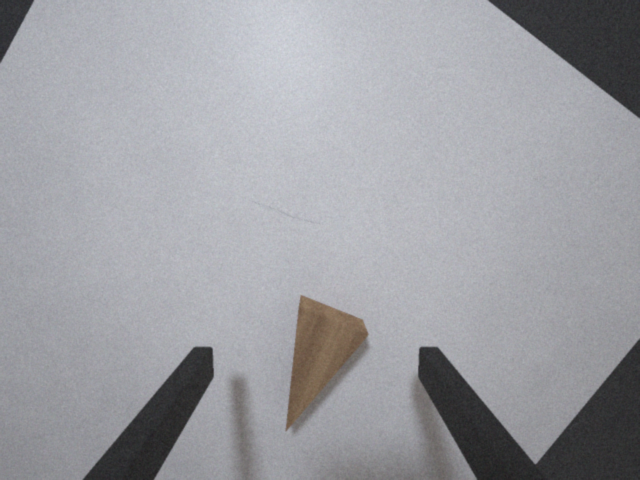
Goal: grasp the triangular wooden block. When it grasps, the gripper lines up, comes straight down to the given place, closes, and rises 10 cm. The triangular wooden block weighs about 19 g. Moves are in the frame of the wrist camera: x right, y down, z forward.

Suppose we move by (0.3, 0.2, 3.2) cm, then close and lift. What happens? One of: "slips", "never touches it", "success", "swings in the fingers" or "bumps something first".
success

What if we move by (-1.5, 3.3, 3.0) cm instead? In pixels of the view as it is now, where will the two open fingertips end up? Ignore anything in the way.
(204, 400) and (372, 399)

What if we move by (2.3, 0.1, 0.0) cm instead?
(266, 362) and (468, 362)

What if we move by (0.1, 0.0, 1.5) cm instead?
(226, 350) and (409, 350)
